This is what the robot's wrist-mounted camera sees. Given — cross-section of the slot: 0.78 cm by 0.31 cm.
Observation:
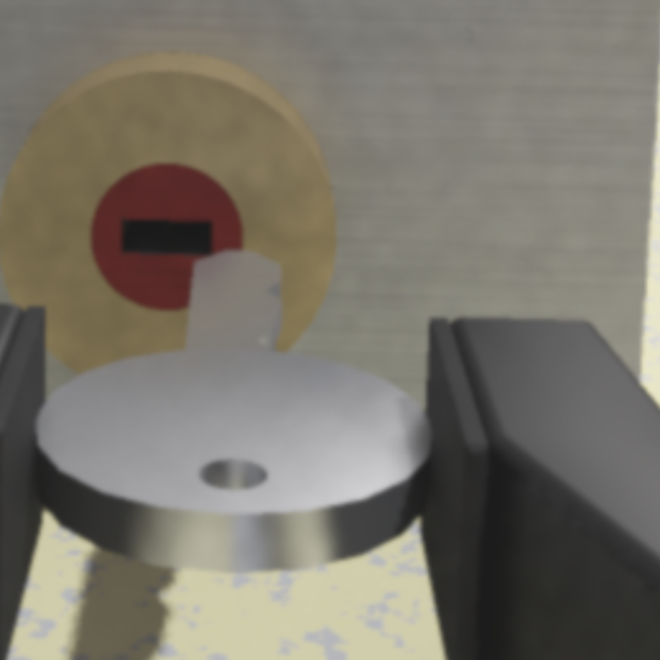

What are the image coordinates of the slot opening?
(167, 237)
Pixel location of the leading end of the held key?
(239, 265)
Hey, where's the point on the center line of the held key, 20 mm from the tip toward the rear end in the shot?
(236, 357)
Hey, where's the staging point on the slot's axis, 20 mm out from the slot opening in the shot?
(152, 321)
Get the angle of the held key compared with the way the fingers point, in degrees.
0
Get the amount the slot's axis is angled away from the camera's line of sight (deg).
18
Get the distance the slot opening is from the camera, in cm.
14.8 cm
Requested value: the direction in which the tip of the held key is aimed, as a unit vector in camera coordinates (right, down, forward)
[0.00, -0.14, 0.99]
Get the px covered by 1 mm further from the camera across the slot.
11.3
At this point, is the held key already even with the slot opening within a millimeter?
No
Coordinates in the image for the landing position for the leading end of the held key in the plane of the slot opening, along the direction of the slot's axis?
(240, 241)
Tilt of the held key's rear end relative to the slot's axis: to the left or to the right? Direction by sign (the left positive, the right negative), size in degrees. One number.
0
